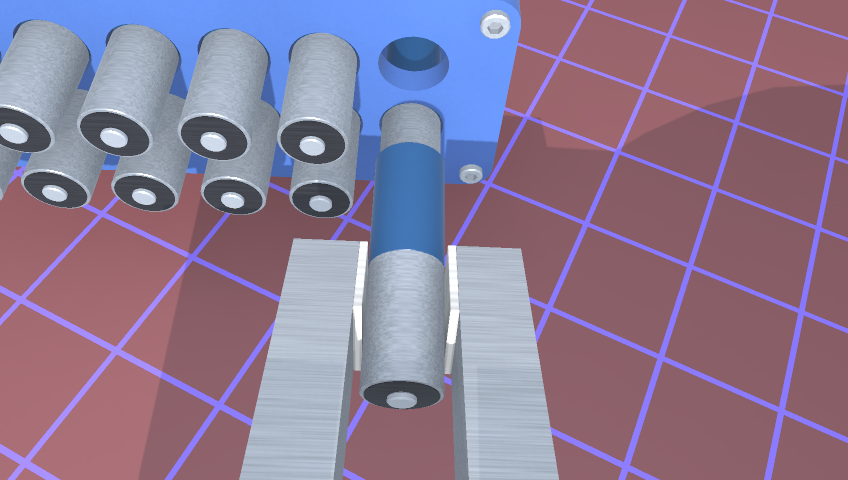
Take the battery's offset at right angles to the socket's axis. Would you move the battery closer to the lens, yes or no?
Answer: Yes

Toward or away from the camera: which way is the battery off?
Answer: Away from the camera
